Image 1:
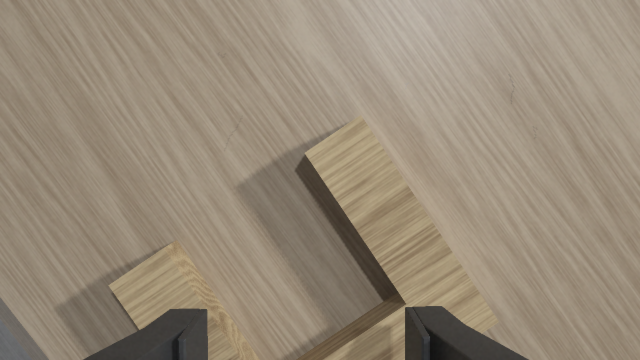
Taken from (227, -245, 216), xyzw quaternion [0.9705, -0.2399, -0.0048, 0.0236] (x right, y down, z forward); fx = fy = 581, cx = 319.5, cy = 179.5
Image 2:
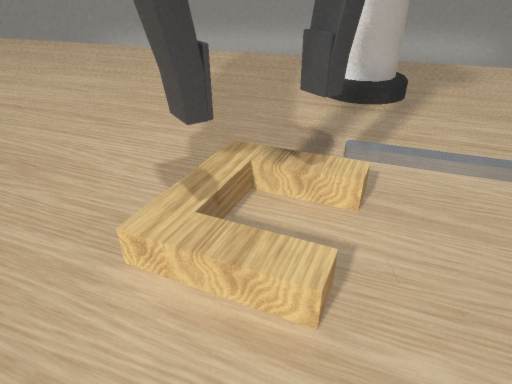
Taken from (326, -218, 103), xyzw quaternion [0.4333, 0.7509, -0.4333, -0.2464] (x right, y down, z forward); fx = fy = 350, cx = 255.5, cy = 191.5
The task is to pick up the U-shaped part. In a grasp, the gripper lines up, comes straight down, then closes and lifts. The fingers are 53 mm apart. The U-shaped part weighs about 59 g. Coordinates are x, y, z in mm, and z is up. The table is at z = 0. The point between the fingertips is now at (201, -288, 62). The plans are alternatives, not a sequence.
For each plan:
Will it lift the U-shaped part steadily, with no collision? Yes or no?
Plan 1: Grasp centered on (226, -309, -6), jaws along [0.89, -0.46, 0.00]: No
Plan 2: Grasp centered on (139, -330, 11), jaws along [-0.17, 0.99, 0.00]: No
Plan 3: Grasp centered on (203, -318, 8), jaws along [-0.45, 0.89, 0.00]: Yes
